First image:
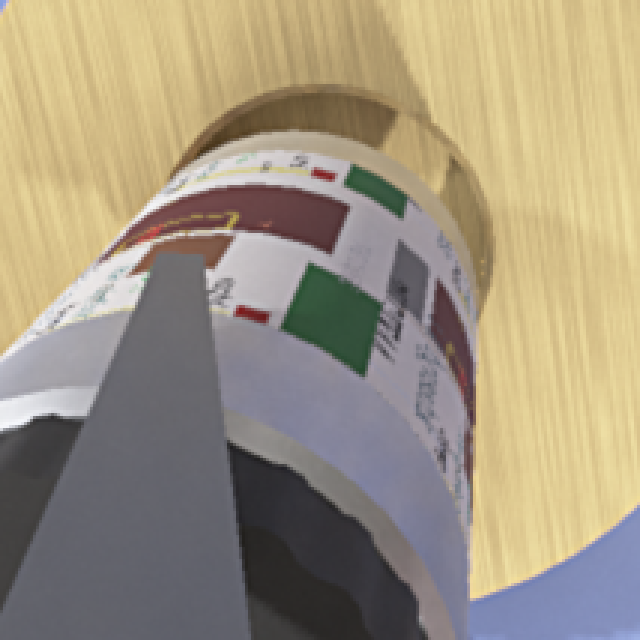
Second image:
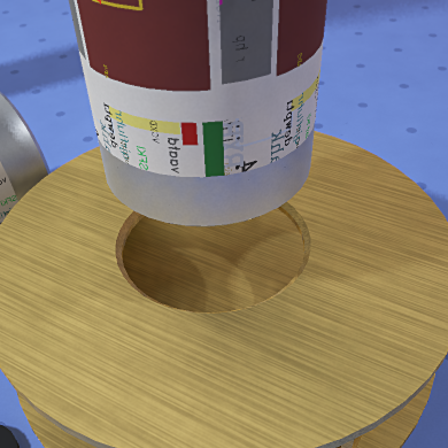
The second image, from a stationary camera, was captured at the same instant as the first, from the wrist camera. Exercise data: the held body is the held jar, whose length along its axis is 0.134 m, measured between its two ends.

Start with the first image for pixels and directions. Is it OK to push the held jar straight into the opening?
Yes. It's lined up and straight, so guide it straight in.
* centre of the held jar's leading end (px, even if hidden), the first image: [297, 304]
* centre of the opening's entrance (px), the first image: [320, 255]
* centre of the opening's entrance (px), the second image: [212, 239]
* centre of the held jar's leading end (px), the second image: [207, 164]
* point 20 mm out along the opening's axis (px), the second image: [210, 194]
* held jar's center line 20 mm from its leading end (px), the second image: [204, 107]
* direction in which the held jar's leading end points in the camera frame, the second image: [0.04, 0.71, 0.71]
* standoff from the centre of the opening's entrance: 0.0319 m
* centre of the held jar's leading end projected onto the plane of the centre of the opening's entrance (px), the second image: [211, 239]
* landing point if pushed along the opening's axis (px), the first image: [318, 255]
